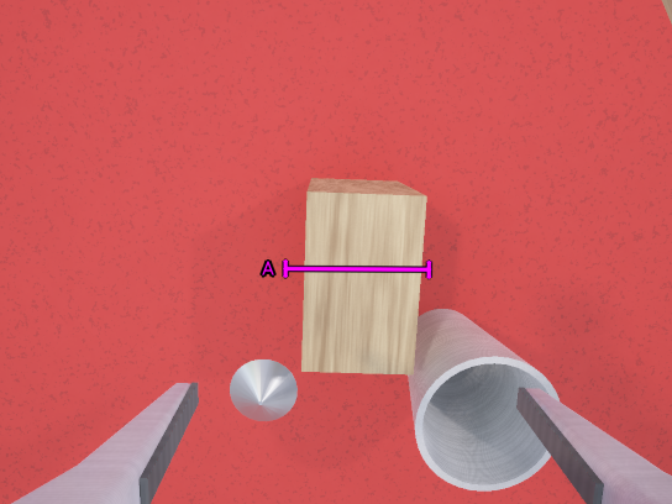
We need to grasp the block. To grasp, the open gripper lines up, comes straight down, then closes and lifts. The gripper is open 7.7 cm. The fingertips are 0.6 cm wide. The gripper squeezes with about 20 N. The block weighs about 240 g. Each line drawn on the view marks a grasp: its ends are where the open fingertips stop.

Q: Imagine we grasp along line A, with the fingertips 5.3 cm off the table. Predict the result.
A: It's held firmly, and lifts cleanly.
